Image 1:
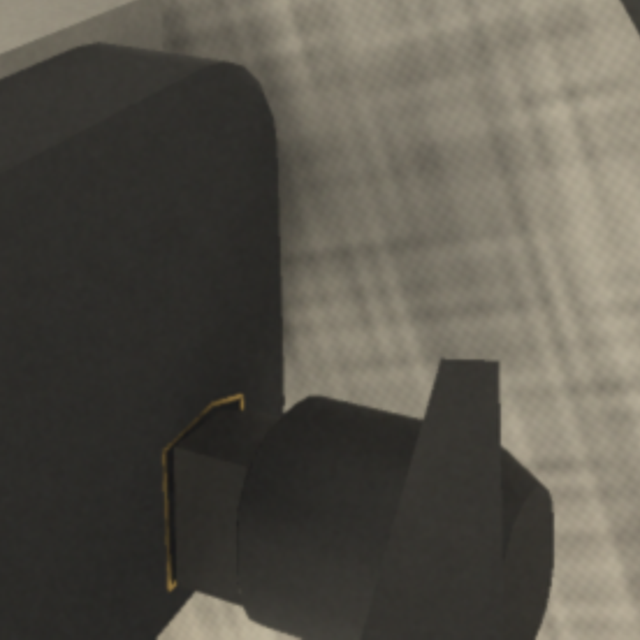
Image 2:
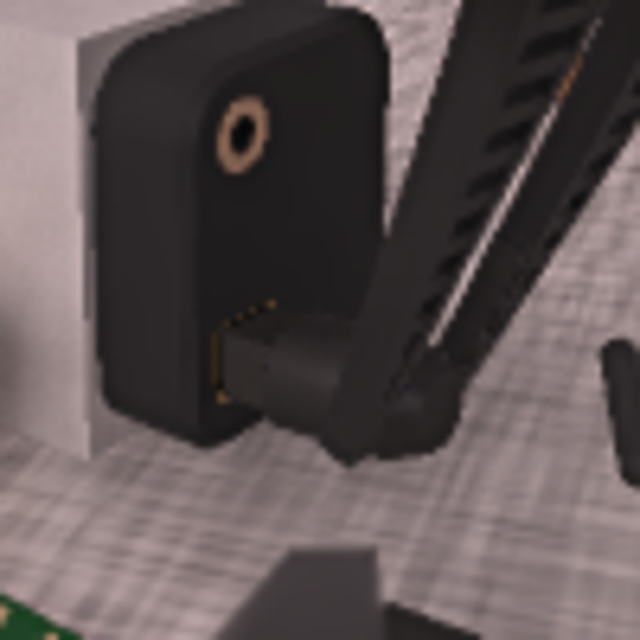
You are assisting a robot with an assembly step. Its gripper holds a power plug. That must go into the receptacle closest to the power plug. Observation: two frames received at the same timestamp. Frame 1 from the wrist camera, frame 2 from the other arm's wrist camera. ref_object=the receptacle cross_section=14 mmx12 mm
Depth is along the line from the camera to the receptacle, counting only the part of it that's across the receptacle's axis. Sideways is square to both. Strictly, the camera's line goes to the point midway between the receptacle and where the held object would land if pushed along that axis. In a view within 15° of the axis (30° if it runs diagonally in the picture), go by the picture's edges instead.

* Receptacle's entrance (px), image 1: (206, 478)
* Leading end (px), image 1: (211, 482)
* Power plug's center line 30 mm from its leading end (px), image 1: (481, 559)
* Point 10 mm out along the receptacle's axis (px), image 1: (291, 504)
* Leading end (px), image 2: (245, 353)
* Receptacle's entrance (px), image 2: (241, 353)
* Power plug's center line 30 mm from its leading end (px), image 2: (414, 402)
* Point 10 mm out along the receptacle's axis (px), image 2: (293, 372)
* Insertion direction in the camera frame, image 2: [-0.83, -0.20, 0.52]
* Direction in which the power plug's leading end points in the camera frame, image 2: [-0.86, -0.15, 0.48]
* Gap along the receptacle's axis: 0.7 mm
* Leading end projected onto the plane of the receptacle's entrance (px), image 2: (241, 352)
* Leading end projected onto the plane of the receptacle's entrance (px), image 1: (205, 480)
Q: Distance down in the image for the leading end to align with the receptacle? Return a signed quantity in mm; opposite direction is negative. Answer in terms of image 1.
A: -0.2
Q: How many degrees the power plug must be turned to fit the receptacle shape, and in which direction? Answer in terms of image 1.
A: 6° counterclockwise
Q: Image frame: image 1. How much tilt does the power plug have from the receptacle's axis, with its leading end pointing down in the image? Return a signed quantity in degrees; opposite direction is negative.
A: +1
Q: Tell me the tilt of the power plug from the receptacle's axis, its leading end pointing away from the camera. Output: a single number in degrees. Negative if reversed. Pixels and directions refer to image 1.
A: +4
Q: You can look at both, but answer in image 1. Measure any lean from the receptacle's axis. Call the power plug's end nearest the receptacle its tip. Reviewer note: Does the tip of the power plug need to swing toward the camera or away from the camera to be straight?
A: The tip needs to swing 4° toward the camera.
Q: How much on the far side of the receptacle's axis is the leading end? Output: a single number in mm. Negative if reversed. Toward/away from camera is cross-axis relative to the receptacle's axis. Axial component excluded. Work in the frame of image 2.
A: -0.2
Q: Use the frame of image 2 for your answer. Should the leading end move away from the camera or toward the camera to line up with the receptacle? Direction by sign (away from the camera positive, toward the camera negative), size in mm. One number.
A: +0.2
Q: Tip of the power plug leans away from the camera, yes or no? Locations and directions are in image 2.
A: No
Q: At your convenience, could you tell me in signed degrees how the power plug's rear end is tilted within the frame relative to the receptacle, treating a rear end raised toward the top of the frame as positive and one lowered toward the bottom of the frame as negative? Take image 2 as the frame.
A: +4°
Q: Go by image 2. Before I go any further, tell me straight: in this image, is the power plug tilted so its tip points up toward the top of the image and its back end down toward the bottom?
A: No
